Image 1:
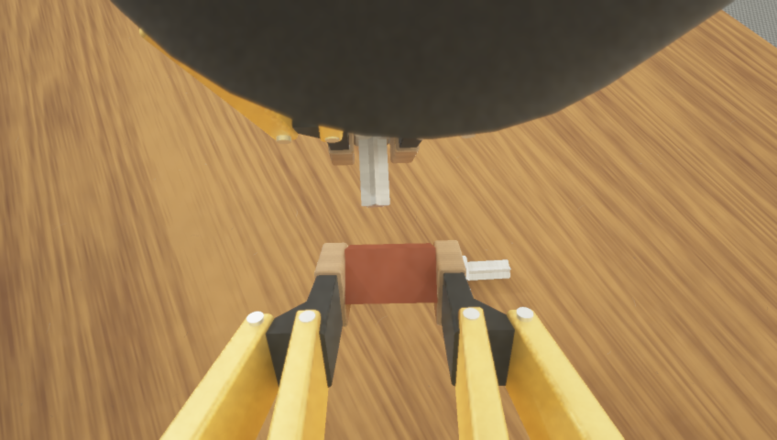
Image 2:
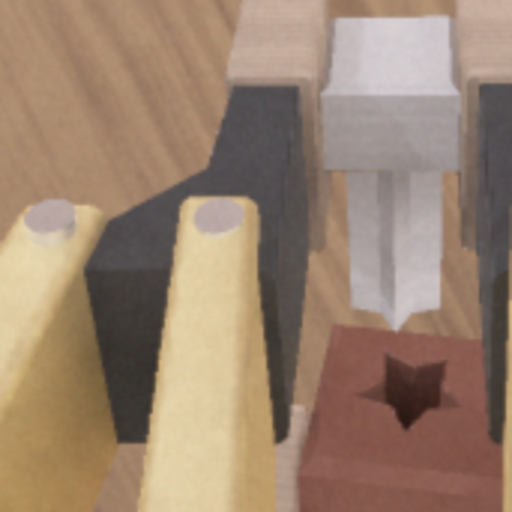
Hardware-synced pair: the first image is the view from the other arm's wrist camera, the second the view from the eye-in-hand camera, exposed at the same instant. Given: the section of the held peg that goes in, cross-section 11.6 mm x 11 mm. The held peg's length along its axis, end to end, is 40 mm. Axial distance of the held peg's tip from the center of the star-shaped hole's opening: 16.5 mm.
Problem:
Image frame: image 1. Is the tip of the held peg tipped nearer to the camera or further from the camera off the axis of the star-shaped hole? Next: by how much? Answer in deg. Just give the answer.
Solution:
3° further

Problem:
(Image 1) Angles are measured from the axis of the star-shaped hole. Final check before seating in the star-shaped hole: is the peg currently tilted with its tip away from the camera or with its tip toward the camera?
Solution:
It is tilted with its tip 3° away from the camera.

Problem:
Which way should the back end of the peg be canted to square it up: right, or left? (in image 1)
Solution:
It should be canted right.

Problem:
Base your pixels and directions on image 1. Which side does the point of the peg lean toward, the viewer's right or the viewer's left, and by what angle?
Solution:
The viewer's right, 2°
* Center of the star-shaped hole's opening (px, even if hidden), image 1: [382, 246]
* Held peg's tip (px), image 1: [375, 206]
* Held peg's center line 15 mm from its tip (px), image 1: [373, 170]
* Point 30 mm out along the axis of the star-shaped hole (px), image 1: [380, 174]
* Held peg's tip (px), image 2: [396, 299]
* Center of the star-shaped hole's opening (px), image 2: [411, 387]
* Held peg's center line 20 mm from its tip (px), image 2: [394, 182]
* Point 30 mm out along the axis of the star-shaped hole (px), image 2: [418, 215]
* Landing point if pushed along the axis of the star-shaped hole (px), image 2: [393, 390]
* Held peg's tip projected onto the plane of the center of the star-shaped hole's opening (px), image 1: [376, 246]

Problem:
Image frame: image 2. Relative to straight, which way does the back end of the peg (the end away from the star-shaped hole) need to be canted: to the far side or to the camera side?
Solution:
Far side
